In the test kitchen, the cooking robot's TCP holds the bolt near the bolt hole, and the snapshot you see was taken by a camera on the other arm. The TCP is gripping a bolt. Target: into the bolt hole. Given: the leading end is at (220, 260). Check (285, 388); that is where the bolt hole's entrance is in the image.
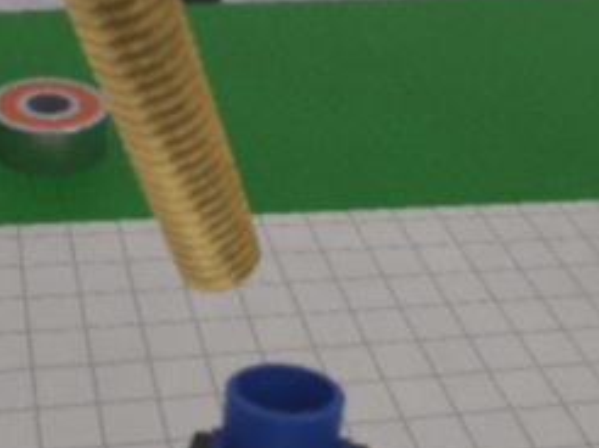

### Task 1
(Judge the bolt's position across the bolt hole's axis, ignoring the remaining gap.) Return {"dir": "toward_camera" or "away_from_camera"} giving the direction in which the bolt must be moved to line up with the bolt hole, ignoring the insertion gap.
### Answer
{"dir": "toward_camera"}
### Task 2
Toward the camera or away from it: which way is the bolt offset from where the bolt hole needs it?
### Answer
Away
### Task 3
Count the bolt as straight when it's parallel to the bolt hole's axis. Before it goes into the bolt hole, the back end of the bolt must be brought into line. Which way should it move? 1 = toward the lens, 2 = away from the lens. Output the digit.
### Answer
2
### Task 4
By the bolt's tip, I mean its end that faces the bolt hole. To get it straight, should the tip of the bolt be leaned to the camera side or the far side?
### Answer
Lean it 30° to the camera side.
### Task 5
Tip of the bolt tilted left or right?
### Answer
Right
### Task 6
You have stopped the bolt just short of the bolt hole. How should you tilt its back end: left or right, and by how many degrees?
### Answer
Right, 16°
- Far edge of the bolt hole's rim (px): (286, 366)
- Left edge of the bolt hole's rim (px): (236, 383)
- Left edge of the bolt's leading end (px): (179, 264)
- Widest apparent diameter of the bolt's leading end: 84 px
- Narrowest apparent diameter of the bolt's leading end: 62 px
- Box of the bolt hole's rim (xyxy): [236, 366, 335, 413]
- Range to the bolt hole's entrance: 14.1 cm
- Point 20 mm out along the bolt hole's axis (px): (302, 241)
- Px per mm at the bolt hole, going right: 7.9
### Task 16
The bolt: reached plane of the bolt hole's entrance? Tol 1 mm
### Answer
No
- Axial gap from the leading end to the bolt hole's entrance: 10.7 mm
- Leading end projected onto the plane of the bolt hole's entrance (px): (214, 331)
